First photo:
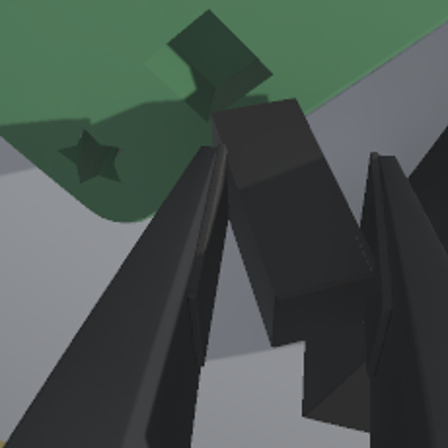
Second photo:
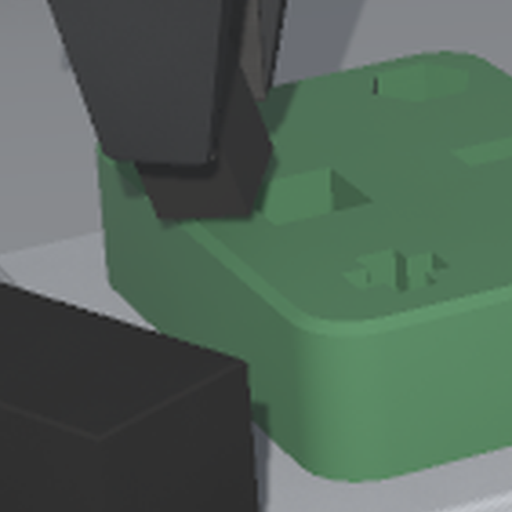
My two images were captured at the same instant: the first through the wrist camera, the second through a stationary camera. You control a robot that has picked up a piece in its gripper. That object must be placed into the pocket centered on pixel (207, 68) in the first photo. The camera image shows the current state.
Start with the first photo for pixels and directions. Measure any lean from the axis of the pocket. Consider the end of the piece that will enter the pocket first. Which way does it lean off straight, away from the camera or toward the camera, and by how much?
Toward the camera, 3°

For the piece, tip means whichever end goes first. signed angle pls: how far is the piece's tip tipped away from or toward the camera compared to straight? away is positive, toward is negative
-3°

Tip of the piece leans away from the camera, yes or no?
No

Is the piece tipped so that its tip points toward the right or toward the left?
Its tip points toward the left.

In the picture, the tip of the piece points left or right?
left

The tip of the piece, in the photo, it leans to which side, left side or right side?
left

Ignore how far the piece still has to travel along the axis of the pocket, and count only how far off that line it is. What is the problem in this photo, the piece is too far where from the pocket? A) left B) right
B

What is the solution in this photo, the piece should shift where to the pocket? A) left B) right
A

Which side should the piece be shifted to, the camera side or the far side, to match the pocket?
The camera side, 9 mm.

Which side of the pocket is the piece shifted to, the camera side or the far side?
The far side, 9 mm.
